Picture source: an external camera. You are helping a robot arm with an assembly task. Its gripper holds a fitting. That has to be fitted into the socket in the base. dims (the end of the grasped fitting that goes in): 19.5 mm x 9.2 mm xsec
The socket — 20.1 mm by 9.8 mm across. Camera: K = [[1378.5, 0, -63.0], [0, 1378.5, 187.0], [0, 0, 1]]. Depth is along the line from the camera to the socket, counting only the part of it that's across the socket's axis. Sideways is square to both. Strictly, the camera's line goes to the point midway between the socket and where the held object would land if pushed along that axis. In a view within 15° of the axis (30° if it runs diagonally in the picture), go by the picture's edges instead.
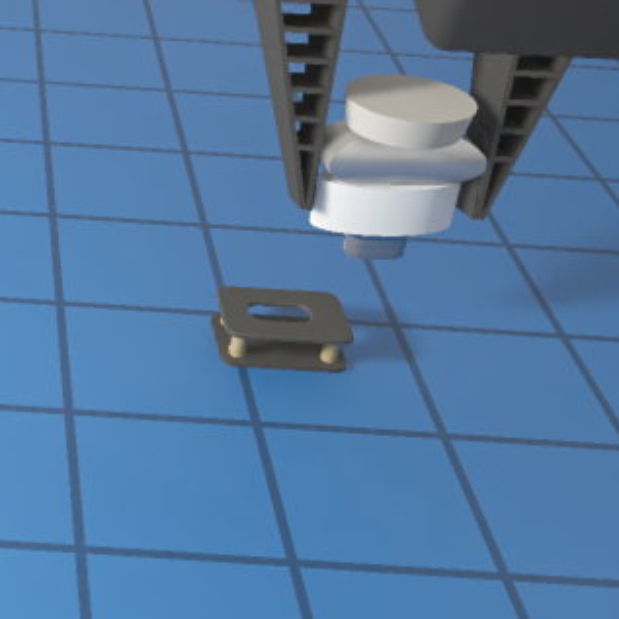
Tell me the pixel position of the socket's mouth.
(279, 311)
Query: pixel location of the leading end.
(372, 252)
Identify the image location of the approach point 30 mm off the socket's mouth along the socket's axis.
(297, 233)
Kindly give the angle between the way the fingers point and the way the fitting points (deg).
13
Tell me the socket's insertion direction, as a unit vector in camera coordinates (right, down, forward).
[-0.06, 0.86, 0.50]
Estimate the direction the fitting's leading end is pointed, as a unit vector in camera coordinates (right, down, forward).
[-0.06, 0.87, 0.48]
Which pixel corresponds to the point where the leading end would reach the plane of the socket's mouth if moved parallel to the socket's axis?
(360, 300)
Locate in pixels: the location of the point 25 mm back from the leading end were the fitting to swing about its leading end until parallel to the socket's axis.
(390, 185)
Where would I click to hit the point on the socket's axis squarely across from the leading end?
(290, 262)
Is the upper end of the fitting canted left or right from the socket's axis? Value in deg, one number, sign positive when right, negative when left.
-1
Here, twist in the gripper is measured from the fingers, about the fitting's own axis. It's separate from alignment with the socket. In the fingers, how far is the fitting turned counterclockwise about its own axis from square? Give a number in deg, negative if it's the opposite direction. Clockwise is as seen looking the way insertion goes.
+6
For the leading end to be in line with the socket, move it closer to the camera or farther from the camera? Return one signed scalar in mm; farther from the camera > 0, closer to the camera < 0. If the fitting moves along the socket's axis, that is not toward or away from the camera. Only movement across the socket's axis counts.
-18.2
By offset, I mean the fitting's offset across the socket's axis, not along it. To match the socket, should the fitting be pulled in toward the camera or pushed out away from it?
Pulled in
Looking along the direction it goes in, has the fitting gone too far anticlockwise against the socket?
Yes
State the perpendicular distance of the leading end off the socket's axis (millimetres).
29.8
